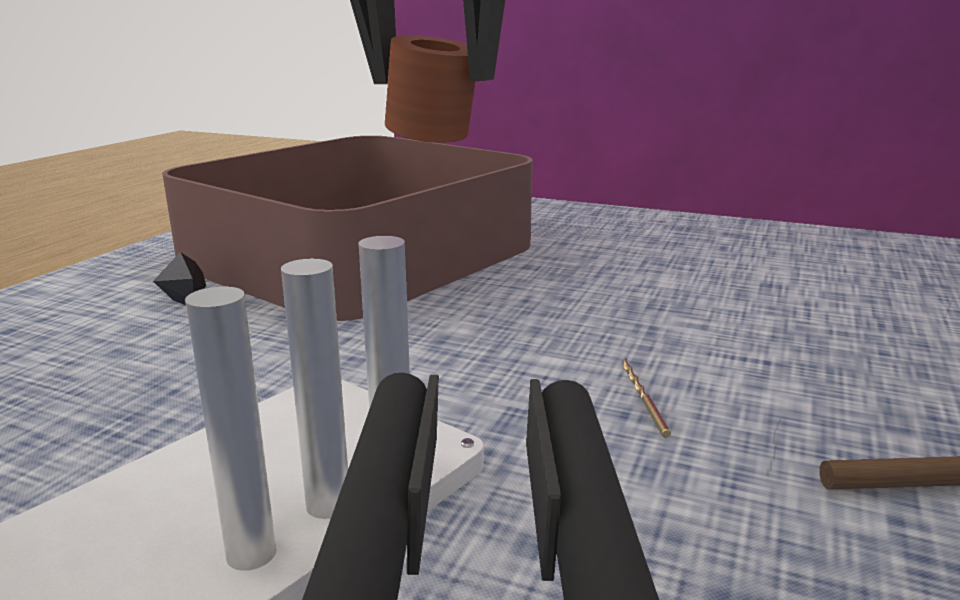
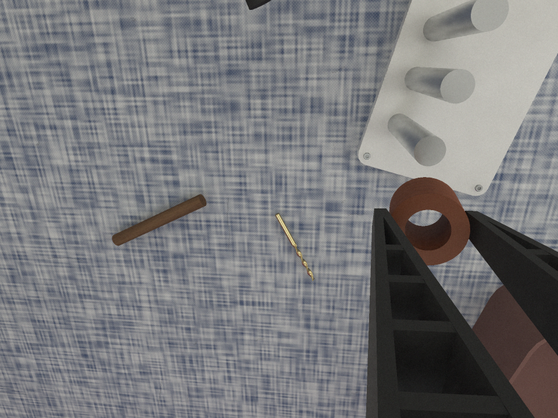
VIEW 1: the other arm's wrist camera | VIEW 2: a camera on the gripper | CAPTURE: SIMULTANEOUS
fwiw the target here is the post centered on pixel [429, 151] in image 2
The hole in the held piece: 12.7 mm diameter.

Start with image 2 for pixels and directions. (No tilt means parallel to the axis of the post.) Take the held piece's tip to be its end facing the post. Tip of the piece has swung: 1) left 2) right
2

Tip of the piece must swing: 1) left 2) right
1

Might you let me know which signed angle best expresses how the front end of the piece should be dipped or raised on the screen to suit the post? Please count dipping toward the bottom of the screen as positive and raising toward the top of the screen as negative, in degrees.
-3°

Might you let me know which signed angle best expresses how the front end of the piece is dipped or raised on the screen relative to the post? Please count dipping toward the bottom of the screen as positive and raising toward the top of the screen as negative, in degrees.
+3°

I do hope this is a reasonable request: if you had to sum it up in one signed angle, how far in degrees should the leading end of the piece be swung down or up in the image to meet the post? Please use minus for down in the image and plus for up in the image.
+3°

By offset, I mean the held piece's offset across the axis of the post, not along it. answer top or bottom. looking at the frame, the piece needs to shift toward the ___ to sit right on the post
top

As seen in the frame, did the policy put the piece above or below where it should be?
Below

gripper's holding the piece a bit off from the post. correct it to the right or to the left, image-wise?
to the right

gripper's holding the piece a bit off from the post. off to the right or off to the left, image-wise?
to the left
